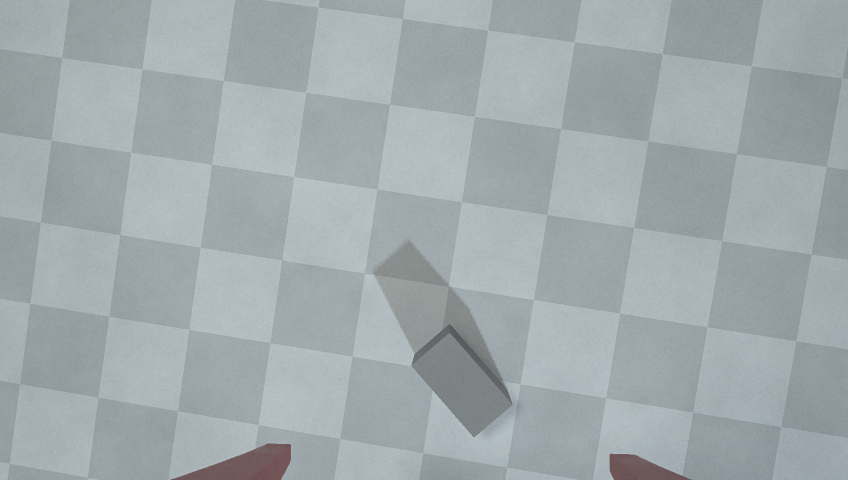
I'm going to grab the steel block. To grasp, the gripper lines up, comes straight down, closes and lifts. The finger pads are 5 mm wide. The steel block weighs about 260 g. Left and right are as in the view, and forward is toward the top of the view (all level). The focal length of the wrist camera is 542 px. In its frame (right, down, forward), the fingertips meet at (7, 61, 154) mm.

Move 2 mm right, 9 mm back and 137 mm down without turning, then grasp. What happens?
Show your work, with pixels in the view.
Open fingertips: (369, 362) and (537, 365)
Their height above the table: 14 mm
Way in: clear.
The fingers overlap it by 12 mm from their tips.
Width at the pads: 39 mm
Once gripped, the pads press on it about 10° from head-on.
Weight: about 260 g
Center of mass: (461, 378), 10 mm horizontally from the middle of where it's gripped
The pads can hold that.
Answer: It's held firmly, and lifts cleanly.
